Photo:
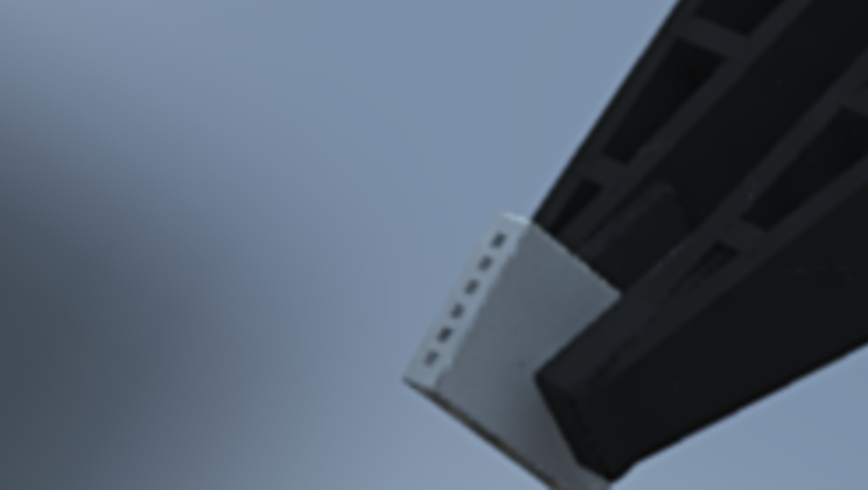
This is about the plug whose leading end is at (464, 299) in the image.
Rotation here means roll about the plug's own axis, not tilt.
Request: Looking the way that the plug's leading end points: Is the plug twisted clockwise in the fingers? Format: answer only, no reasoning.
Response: Yes

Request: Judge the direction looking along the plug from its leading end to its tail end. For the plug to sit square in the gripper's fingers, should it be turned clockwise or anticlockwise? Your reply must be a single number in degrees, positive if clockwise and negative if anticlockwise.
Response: 6.7

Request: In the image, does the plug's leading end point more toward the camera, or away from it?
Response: Toward

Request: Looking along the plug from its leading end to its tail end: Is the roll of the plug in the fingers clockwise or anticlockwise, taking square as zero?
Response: Anticlockwise

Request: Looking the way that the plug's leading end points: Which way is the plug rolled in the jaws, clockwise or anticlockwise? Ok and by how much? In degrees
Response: 6.7 degrees clockwise
